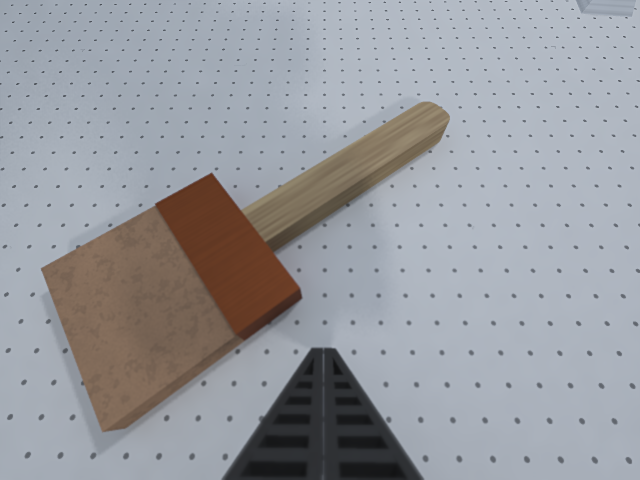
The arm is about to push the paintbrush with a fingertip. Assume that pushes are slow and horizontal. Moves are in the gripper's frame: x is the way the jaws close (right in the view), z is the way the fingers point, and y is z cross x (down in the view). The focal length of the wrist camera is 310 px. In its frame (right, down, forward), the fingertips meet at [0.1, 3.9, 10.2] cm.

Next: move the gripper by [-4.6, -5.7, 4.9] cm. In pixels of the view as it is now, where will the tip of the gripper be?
[219, 177]

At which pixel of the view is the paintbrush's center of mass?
[243, 239]

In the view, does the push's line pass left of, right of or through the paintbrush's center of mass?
Right of it

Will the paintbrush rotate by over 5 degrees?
Yes
